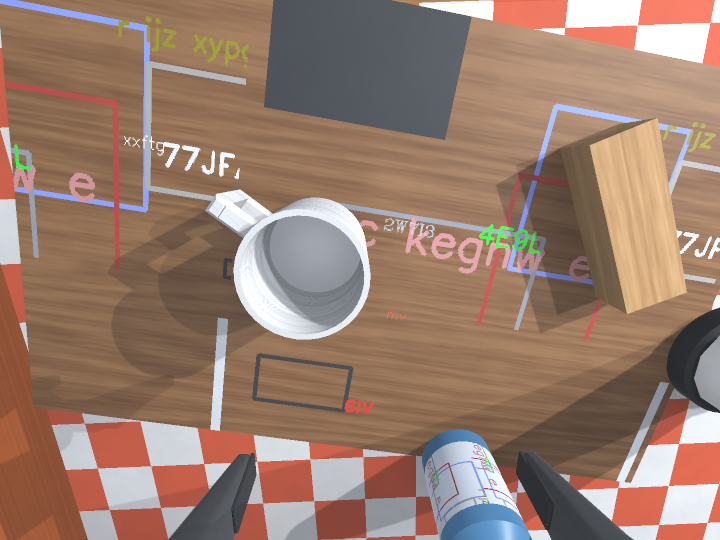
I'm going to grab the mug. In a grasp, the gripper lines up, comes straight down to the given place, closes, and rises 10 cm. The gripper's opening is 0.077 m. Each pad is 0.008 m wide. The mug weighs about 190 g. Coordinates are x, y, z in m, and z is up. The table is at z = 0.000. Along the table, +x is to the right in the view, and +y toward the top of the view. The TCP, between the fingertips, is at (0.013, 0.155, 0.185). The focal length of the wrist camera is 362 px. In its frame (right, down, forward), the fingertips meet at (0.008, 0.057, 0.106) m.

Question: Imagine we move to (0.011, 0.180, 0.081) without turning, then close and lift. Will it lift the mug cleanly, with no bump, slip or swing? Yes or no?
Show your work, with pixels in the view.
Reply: Open fingertips: (297, 277) and (437, 277)
Their height above the table: 0.081 m
Way in: clear.
Between the pads: nothing. They close 0.003 m short of it.
Answer: No

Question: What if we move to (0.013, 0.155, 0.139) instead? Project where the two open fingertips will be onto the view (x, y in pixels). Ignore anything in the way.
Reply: (284, 376) and (469, 375)

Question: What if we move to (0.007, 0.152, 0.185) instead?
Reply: (234, 470) and (494, 468)

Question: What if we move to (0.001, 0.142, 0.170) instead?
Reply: (235, 460) and (460, 459)

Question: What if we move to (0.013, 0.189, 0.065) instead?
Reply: (304, 255) and (435, 255)

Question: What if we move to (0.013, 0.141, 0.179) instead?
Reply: (264, 482) and (503, 480)

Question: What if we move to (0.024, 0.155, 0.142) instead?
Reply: (310, 380) and (498, 379)

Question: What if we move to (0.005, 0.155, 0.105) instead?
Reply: (280, 339) and (432, 339)
